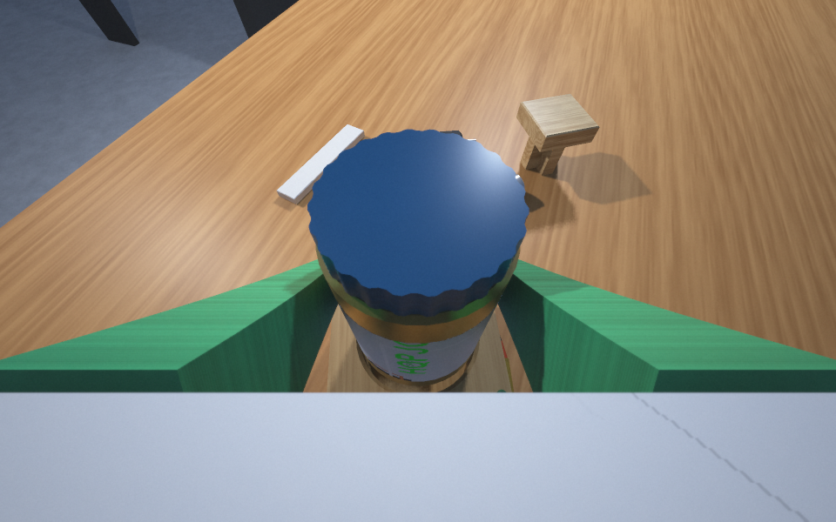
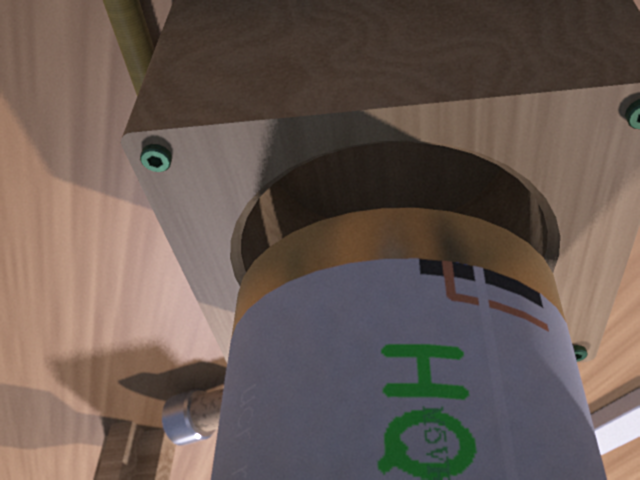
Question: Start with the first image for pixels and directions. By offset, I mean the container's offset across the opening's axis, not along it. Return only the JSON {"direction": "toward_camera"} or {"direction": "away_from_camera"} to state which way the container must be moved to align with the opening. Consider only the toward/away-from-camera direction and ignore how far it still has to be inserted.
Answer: {"direction": "toward_camera"}
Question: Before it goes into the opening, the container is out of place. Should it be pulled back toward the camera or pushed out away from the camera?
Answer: Pulled back
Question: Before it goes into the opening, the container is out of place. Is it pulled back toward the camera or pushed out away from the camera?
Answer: Pushed out
